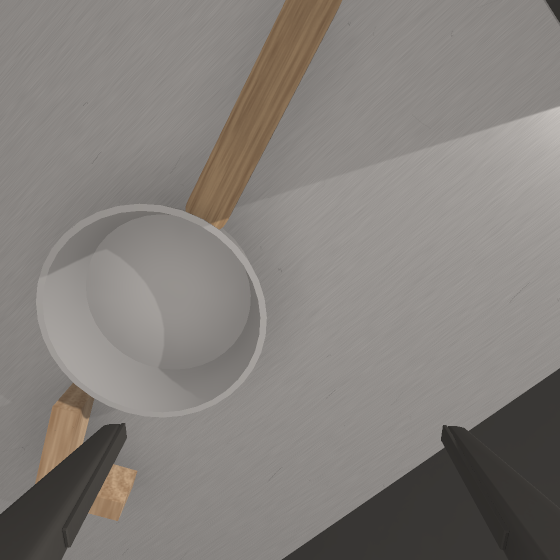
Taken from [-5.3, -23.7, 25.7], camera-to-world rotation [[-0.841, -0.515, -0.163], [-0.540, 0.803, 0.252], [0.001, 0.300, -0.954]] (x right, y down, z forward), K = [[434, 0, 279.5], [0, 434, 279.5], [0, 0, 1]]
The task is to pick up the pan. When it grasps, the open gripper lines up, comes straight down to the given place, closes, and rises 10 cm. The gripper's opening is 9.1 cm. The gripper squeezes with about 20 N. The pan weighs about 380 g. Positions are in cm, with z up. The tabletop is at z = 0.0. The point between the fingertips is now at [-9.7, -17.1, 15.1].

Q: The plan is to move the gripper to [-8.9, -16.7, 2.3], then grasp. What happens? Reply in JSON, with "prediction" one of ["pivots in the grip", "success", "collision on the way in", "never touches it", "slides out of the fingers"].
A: {"prediction": "pivots in the grip"}
